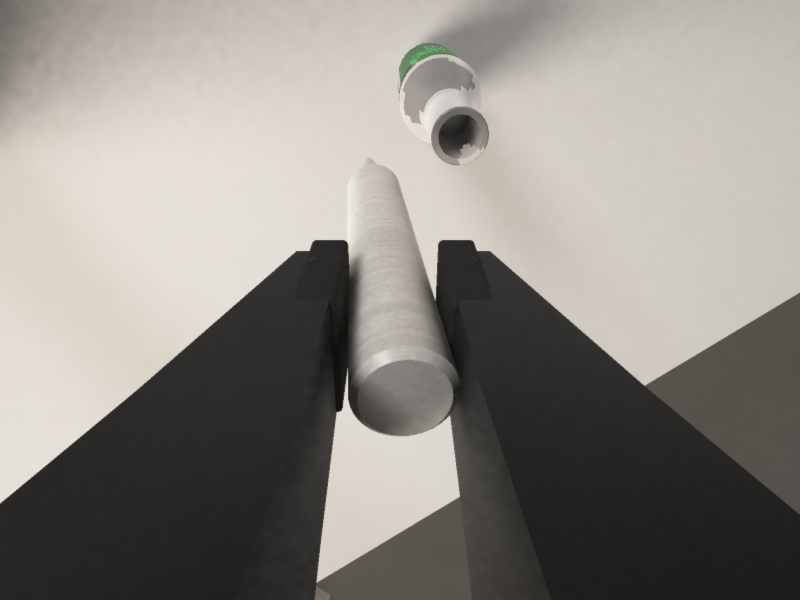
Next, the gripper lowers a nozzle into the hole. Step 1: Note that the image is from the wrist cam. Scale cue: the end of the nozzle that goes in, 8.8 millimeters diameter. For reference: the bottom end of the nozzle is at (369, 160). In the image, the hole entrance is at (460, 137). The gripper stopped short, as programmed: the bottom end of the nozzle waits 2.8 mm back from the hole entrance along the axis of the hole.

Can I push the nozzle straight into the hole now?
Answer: Not yet. Tilt the nozzle's rear end 4° left, pivoting on its tip. Move the nozzle 26 mm right and 6 mm up in the image. Then guide it straight in.
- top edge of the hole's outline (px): (461, 114)
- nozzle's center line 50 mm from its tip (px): (378, 222)
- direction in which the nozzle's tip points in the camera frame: [-0.08, -0.47, 0.88]
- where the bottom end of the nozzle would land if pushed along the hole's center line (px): (369, 157)
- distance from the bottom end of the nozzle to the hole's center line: 26 mm
